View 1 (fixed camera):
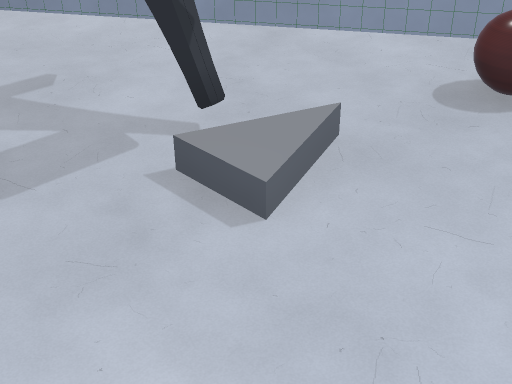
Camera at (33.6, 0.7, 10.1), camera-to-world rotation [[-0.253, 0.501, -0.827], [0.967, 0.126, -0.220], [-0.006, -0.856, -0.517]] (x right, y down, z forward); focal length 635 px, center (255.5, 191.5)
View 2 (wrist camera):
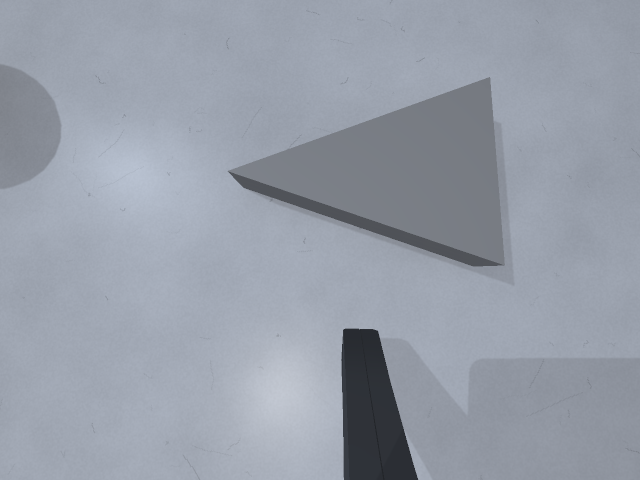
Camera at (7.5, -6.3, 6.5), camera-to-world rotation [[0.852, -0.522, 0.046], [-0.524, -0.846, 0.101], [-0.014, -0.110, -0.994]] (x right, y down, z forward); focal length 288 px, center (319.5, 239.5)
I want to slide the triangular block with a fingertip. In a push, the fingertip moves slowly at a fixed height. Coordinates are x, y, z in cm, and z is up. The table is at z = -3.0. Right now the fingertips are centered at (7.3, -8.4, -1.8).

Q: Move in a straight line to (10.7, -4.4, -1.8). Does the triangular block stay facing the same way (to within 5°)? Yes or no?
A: No
